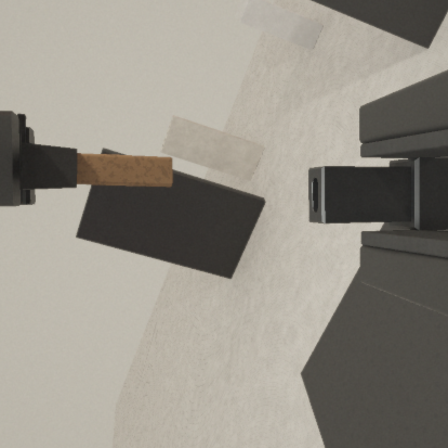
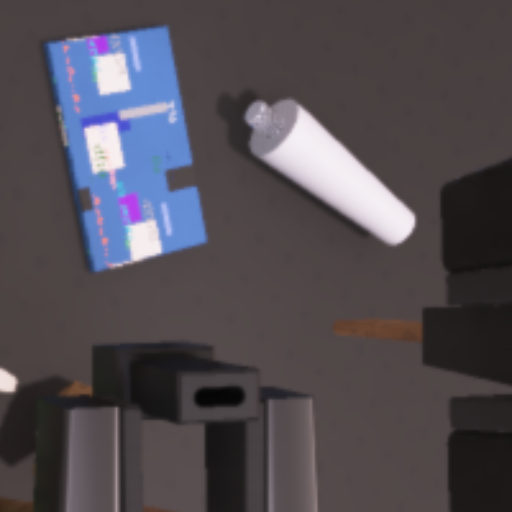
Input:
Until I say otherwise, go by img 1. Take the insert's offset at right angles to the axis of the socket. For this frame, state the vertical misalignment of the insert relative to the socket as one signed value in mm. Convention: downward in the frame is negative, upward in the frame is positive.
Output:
+4.1 mm
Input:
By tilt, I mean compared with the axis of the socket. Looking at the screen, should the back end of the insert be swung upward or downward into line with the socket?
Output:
downward
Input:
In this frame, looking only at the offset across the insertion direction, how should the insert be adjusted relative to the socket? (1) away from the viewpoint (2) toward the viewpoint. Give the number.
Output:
2
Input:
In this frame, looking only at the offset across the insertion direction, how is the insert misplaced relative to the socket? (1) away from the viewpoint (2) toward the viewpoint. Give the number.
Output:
1
